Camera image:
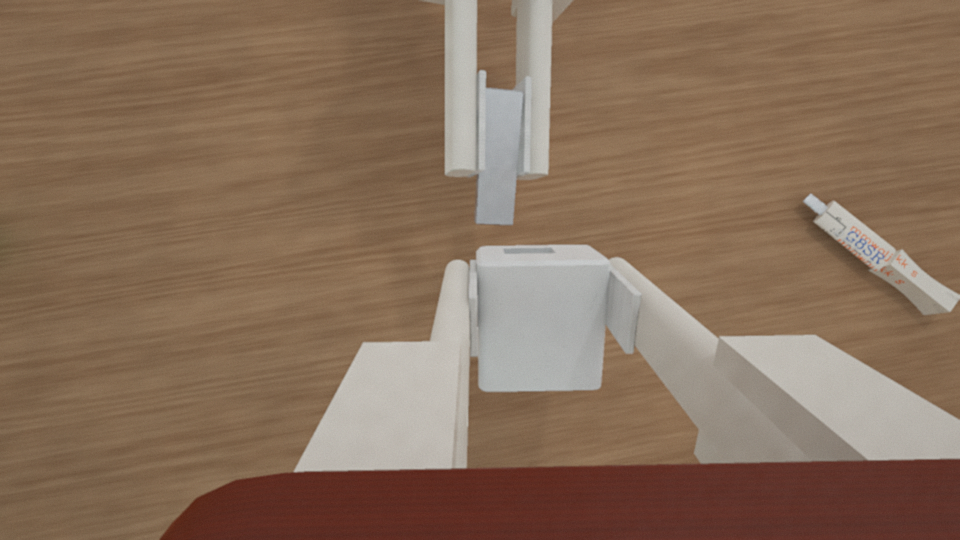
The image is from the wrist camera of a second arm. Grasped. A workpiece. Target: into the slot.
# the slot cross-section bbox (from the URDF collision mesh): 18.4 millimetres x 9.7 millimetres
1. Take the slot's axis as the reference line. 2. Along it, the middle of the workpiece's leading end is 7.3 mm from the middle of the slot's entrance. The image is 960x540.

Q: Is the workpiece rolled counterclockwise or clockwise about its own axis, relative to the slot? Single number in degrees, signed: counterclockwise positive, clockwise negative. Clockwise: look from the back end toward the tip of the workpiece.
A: 8

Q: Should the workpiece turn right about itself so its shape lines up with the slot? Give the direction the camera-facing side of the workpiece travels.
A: no

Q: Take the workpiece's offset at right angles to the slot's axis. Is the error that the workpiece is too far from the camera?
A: Yes

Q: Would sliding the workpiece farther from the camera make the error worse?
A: Yes

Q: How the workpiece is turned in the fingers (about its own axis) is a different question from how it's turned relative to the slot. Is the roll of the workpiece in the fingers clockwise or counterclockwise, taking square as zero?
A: clockwise

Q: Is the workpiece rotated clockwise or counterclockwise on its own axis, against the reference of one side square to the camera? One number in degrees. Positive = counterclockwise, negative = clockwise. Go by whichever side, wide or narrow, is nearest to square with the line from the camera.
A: 11

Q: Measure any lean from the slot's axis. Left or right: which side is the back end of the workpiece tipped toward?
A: Right
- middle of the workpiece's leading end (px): [493, 224]
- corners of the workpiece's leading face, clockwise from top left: [475, 222], [508, 223], [511, 225], [477, 224]
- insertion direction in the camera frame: [0.01, 0.97, 0.26]
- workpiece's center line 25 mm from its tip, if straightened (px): [492, 160]
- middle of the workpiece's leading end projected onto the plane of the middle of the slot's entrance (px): [493, 241]
